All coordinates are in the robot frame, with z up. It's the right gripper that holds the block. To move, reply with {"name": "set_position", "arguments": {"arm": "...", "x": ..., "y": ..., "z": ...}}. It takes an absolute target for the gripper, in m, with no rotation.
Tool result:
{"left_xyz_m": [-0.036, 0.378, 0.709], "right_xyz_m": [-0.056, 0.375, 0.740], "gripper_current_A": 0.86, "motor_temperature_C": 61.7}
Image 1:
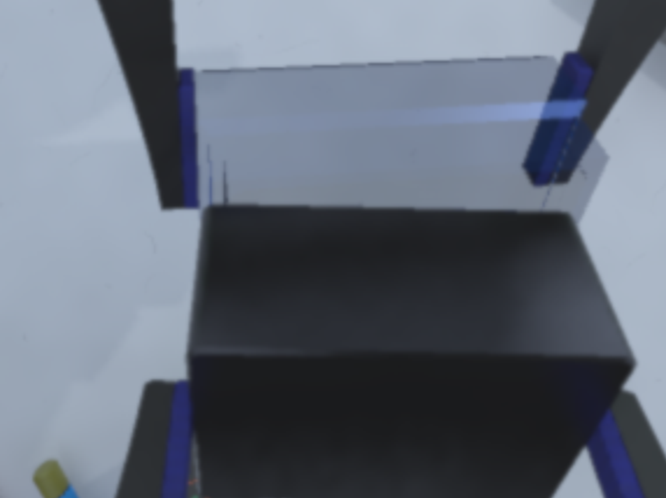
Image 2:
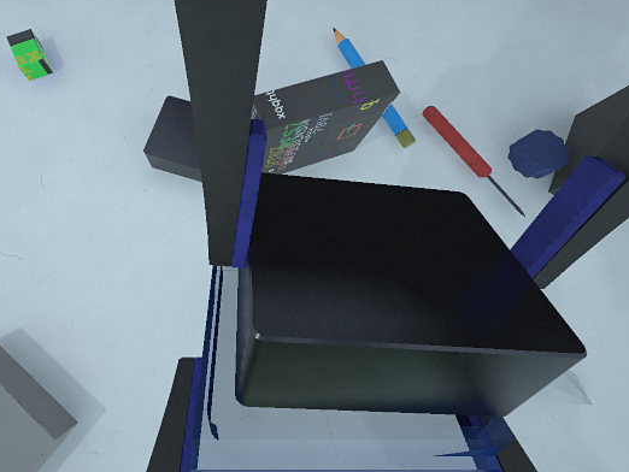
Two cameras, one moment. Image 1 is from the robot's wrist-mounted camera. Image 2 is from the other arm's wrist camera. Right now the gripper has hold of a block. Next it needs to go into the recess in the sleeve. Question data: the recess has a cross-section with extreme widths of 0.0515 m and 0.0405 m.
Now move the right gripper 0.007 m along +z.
{"name": "set_position", "arguments": {"arm": "right", "x": -0.056, "y": 0.375, "z": 0.747}}
